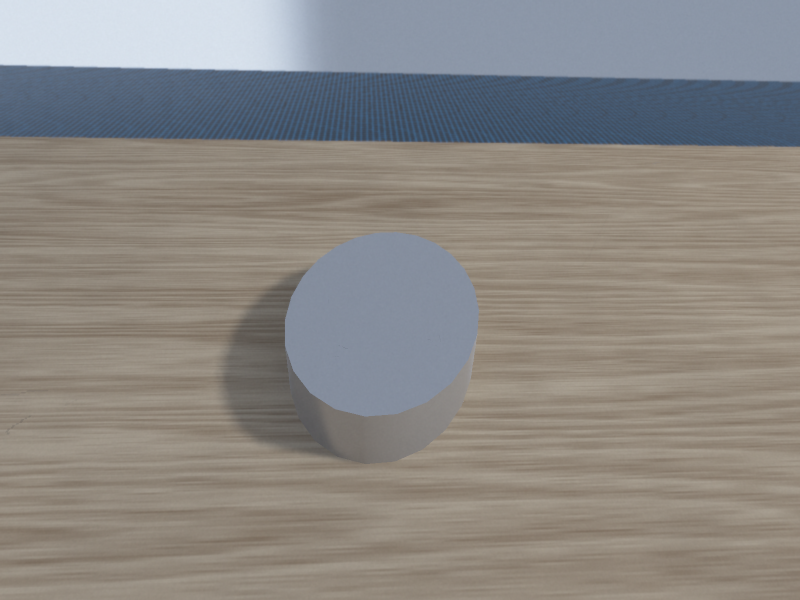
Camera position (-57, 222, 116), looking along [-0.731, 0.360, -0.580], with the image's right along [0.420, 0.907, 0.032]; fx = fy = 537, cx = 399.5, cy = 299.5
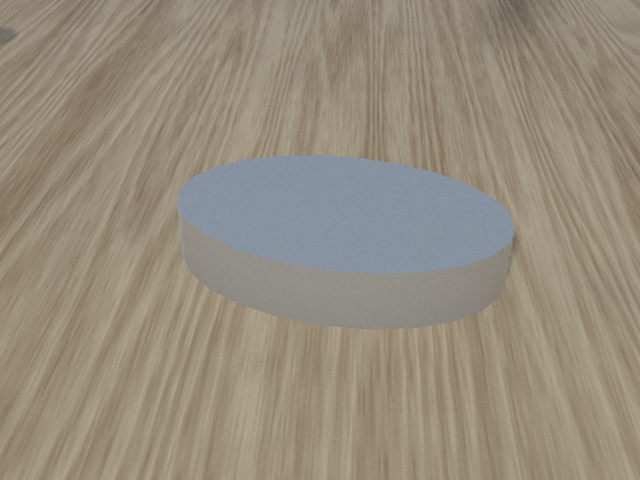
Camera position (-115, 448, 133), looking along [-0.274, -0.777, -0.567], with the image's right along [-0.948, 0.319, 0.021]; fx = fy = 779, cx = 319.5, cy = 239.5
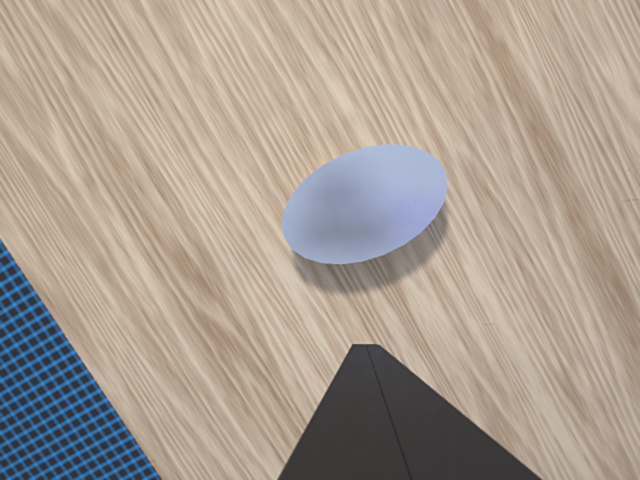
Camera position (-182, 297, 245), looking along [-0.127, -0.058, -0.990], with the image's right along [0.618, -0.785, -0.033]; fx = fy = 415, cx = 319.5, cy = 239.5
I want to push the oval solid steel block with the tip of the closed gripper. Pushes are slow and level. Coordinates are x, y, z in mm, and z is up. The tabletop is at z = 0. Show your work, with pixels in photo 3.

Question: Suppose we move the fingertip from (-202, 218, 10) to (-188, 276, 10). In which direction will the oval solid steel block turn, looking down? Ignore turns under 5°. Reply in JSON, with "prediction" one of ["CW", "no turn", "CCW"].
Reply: Center of mass: (362, 204)
Path: (420, 296) to (357, 214)
Looking along the push, its line passes 6 mm left of the center of mass.
Pushing on the left turns it clockwise.
Answer: {"prediction": "CW"}
